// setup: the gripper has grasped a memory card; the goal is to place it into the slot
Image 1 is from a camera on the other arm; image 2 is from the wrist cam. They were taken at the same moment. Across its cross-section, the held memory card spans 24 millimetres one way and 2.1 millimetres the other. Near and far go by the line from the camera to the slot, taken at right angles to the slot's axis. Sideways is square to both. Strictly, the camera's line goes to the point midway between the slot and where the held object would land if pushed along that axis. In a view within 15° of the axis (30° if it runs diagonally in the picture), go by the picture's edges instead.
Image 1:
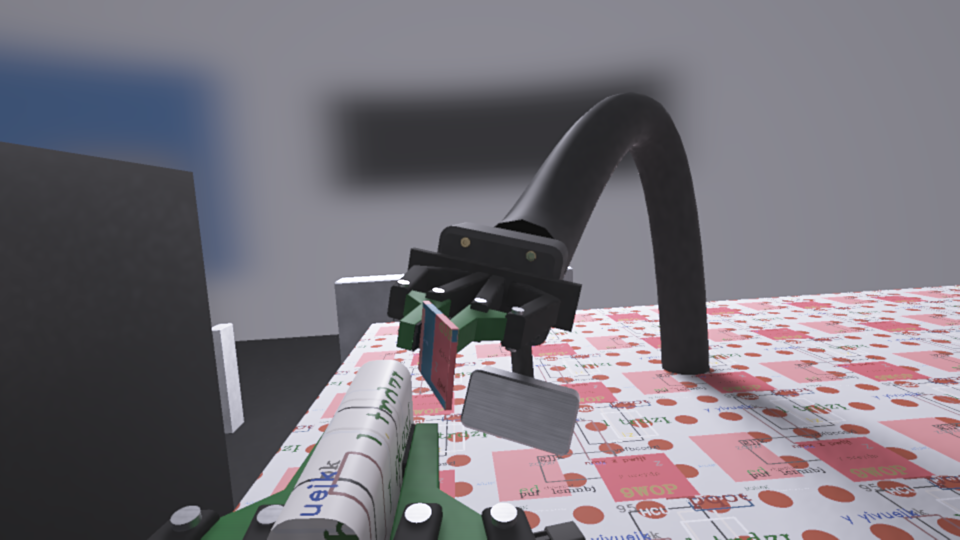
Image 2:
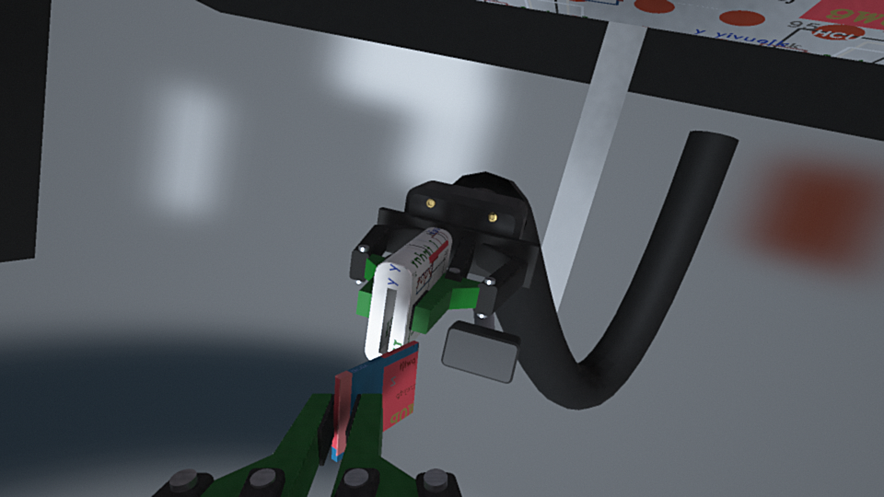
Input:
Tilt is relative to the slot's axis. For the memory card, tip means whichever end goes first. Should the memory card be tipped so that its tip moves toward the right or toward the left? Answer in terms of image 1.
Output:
Its tip should move toward the left.
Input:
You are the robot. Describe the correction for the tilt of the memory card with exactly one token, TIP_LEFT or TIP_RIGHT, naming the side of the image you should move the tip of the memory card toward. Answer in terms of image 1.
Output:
TIP_LEFT
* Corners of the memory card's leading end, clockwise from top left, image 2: [414, 340], [419, 342], [413, 412], [408, 409]
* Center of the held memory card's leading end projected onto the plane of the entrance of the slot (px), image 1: [448, 395]
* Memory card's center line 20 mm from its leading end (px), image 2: [368, 401]
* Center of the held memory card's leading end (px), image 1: [451, 370]
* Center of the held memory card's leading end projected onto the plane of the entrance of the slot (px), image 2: [426, 355]
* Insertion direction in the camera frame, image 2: [0.26, -0.26, 0.93]
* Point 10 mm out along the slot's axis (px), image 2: [375, 335]
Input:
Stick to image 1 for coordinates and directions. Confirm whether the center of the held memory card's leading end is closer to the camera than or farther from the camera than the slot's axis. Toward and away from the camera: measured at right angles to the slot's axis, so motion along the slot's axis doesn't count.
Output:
Closer
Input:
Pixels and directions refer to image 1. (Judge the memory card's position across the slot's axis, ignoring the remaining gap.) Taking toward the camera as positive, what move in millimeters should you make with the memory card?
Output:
-12 mm
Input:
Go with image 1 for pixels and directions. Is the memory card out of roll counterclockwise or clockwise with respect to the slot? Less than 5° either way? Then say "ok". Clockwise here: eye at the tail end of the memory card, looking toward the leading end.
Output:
Counterclockwise
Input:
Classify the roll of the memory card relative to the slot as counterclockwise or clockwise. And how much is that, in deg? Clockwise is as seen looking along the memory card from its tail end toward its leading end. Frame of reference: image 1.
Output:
7° counterclockwise
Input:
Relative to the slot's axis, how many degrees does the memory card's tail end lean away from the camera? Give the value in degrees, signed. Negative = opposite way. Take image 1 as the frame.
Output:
8
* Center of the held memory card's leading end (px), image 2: [413, 376]
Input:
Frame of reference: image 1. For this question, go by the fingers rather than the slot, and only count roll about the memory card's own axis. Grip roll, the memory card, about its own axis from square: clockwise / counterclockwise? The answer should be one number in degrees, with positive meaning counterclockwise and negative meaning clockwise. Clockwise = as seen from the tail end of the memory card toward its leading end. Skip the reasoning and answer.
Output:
-6
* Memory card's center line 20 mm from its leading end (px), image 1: [432, 347]
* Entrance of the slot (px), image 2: [387, 322]
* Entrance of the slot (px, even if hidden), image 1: [387, 423]
